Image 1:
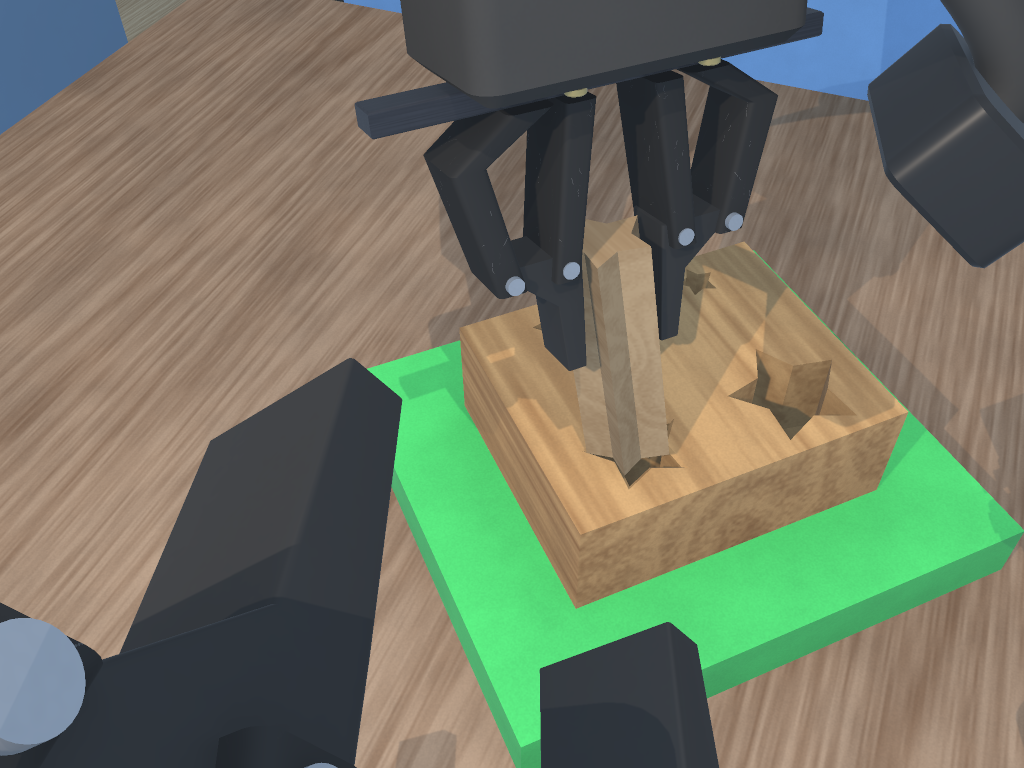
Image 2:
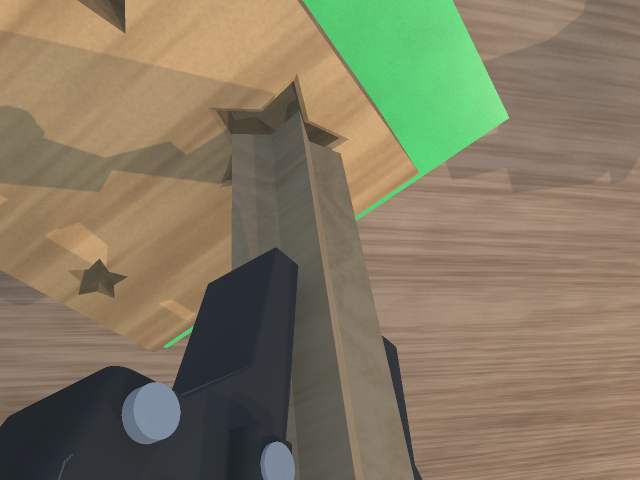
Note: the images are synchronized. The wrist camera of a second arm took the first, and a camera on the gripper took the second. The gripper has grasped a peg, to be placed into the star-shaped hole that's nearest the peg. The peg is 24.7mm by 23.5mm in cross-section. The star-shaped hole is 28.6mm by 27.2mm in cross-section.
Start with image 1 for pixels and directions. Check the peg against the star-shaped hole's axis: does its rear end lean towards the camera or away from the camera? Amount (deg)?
away, 3.9°
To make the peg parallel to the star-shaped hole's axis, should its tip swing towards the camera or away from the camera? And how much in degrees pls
away, 3.9°
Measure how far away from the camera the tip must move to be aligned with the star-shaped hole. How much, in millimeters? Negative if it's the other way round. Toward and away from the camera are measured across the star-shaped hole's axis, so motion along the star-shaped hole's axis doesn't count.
1
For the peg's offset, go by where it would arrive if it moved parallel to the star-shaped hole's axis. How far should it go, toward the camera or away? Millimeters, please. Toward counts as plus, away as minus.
-1 mm
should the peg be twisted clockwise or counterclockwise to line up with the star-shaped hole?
clockwise
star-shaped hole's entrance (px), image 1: (636, 446)
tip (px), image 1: (628, 444)
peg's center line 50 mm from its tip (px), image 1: (612, 313)
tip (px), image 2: (283, 158)
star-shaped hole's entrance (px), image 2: (275, 145)
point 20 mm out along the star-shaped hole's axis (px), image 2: (286, 194)
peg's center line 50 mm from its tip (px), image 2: (304, 361)
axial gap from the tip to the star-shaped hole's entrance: 2 mm
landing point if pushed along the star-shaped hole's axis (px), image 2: (282, 153)
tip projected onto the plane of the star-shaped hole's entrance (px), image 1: (628, 448)
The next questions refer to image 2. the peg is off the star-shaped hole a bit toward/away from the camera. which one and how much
away, 2 mm
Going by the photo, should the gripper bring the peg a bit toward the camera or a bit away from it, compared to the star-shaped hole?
A bit toward the camera, 2 mm.
